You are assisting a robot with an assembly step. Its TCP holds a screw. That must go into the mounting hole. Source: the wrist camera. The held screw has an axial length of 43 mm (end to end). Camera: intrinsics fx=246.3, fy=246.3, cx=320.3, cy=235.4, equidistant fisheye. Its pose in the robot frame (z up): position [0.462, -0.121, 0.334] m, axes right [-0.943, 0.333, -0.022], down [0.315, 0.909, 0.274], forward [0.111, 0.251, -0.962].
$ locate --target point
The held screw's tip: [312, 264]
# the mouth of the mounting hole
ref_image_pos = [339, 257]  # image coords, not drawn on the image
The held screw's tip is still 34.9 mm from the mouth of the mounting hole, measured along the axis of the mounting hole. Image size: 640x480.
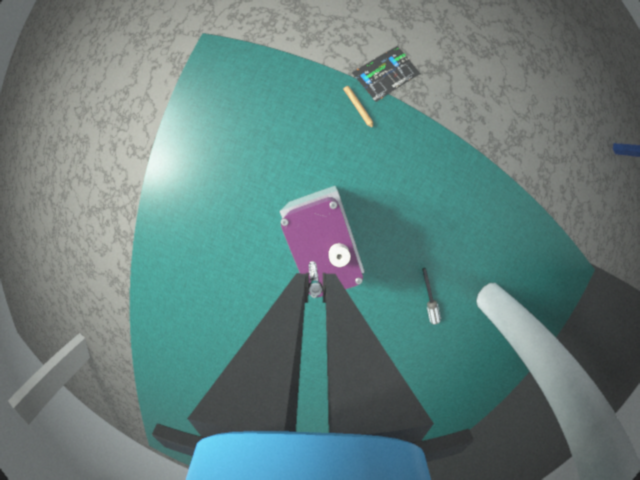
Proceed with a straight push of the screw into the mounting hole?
Not yet. Tilt the screw's tail end 5.7° to the left, pivoting on its tip. Shift the screw 23.8 mm to the right and 6.8 mm further from the camera. Then guide it straight in.
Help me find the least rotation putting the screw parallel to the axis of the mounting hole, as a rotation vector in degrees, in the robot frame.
[2, 5, 0]
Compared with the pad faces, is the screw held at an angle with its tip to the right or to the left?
left
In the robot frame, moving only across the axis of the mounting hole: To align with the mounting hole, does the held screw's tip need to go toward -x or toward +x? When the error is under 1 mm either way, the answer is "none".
-x
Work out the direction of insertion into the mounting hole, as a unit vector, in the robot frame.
[0.00, 0.00, -1.00]
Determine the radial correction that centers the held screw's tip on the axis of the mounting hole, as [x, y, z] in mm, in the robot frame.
[-20.4, 14.1, 0.0]
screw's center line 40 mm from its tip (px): [315, 287]
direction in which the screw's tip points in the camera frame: [-0.08, -0.27, 0.96]
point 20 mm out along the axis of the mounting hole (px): [340, 265]
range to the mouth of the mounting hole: 23.5 cm
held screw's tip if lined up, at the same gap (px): [341, 272]
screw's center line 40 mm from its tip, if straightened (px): [309, 287]
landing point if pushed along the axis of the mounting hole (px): [314, 250]
